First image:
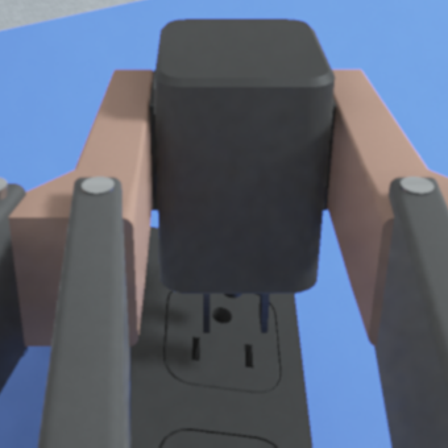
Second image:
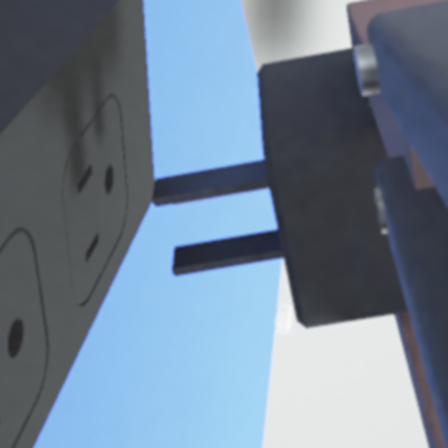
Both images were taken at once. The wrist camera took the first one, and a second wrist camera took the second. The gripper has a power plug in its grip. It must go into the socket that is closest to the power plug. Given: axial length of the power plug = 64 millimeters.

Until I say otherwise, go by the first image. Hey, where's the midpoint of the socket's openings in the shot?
(222,334)
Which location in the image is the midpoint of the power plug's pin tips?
(233,309)
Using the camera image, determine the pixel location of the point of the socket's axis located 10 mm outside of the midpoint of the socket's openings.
(231,307)
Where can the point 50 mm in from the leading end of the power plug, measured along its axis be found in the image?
(239,111)
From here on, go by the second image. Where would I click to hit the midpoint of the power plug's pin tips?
(165,210)
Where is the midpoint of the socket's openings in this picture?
(98,197)
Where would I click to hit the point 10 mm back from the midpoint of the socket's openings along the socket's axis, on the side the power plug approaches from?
(158,202)
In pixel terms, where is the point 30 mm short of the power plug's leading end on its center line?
(353,178)
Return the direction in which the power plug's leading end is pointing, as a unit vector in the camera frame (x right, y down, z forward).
[-0.98, 0.17, 0.08]
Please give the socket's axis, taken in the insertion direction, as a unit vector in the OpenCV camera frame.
[-0.99, -0.07, 0.14]
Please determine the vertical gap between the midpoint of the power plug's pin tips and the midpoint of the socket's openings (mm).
11.7 mm
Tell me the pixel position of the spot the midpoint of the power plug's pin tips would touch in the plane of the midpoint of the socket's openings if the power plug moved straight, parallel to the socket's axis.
(95,204)
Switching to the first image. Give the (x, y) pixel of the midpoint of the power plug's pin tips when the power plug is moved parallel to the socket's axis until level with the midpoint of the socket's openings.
(223,341)
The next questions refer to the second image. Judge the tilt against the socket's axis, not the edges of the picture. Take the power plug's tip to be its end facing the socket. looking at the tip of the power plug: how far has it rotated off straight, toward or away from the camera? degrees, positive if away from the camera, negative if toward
-2.8°
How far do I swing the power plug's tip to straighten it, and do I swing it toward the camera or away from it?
2.8°, away from the camera
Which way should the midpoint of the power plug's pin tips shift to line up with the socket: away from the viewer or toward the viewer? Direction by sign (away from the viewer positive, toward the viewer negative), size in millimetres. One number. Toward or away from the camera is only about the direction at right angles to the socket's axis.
1.6
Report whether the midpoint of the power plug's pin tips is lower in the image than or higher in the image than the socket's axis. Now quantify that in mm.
Lower, 1.3 mm
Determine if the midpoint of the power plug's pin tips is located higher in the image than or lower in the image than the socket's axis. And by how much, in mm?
Lower, 1.3 mm
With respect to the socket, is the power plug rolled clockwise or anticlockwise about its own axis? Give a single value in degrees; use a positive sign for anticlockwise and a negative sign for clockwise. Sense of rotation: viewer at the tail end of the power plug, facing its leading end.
0.0
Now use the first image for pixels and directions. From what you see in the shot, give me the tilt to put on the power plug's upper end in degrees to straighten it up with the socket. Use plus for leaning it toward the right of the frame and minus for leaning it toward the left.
12.9°
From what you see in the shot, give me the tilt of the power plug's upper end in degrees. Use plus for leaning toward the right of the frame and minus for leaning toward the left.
-12.9°
